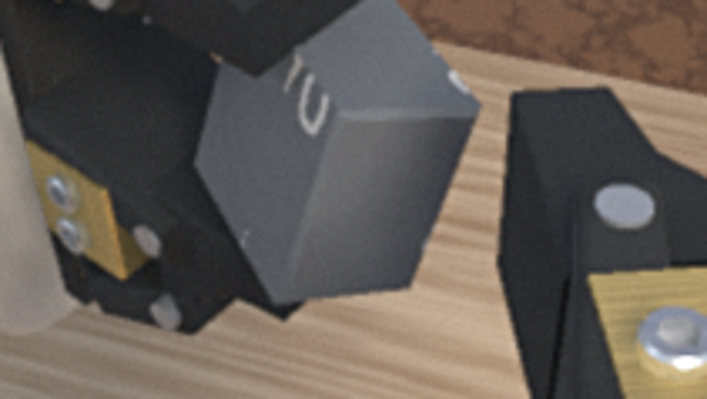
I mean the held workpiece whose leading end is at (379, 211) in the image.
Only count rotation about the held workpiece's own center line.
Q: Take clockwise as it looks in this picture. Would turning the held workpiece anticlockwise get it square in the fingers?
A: yes

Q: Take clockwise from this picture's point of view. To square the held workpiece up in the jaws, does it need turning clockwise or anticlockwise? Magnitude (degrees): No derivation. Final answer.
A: 20° anticlockwise
